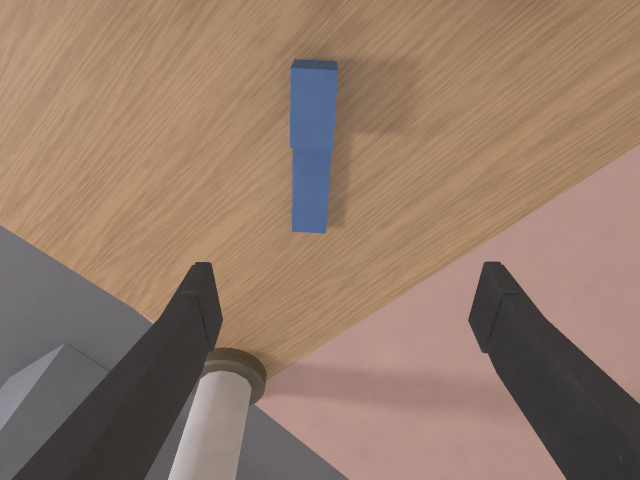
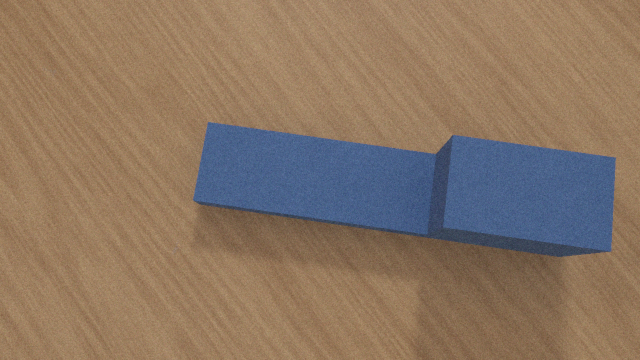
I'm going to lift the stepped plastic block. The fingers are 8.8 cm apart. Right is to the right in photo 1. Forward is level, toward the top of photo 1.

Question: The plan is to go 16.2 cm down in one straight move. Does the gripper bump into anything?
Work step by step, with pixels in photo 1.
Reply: Path of the gripper's tip: (345, 292) to (335, 139)
Height above the table: 19.4 cm to 3.3 cm
Nothing is in the way.
Answer: No
